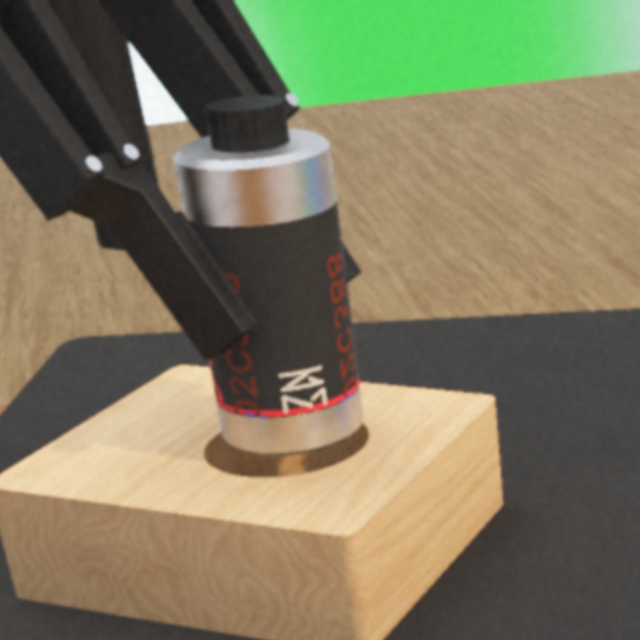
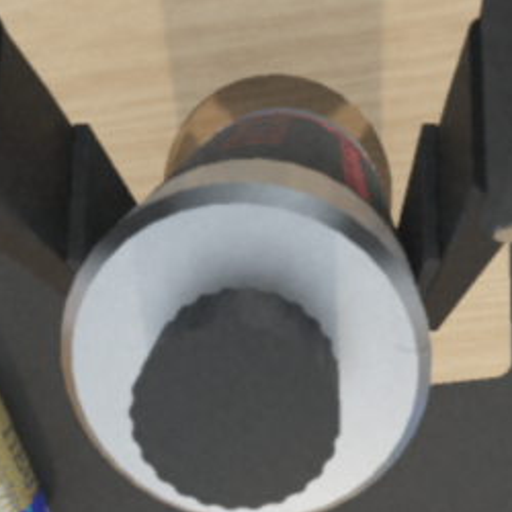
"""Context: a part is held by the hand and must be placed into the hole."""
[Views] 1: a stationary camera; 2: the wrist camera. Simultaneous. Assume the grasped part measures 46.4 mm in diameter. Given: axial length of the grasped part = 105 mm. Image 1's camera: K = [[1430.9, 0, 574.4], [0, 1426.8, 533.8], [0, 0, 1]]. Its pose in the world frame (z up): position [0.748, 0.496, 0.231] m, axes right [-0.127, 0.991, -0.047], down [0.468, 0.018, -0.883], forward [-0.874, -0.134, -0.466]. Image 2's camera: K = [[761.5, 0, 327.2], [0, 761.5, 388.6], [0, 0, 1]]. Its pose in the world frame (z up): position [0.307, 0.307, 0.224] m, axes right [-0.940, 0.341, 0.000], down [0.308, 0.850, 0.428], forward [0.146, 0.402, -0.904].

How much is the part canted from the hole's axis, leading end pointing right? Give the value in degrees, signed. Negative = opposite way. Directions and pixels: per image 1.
0
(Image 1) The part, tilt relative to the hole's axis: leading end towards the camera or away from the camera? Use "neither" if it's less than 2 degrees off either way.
neither
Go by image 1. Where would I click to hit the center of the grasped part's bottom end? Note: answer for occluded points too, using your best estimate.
(294, 429)
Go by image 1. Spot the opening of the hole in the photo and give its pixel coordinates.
(287, 442)
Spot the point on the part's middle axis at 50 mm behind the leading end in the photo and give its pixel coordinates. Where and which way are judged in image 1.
(272, 283)
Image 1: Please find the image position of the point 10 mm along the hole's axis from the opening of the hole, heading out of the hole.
(282, 414)
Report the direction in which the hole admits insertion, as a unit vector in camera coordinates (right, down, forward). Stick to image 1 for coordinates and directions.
[0.05, 0.88, 0.47]
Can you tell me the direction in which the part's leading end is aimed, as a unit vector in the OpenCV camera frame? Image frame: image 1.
[0.05, 0.88, 0.47]
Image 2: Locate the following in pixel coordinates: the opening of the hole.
(278, 197)
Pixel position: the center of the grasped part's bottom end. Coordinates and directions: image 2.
(284, 211)
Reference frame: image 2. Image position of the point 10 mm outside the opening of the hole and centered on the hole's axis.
(275, 206)
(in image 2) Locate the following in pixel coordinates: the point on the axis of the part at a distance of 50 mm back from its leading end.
(269, 274)
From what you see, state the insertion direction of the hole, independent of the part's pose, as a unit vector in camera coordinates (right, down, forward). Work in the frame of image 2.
[0.00, -0.43, 0.90]
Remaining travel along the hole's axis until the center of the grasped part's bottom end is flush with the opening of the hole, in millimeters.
4.5 mm
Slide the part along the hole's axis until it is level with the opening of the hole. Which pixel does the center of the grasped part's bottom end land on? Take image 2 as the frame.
(285, 207)
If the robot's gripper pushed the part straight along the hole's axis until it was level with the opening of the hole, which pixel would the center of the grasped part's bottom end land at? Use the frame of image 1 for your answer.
(296, 441)
